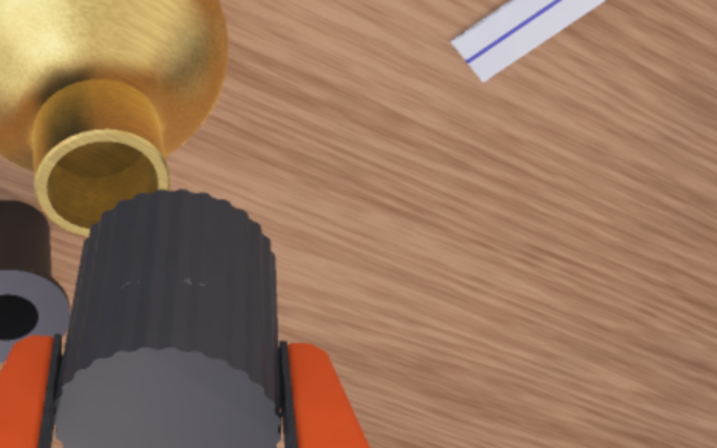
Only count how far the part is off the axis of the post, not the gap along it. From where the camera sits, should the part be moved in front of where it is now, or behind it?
behind

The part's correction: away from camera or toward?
Away from the camera.

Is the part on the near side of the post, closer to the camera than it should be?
Yes

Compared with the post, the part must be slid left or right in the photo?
Left

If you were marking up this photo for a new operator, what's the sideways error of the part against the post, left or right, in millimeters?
Right, 9.1 mm

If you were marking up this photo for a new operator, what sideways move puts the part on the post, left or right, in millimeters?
Left, 9.1 mm

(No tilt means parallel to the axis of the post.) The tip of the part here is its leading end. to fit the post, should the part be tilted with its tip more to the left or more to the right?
left

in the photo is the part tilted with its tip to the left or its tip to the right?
right
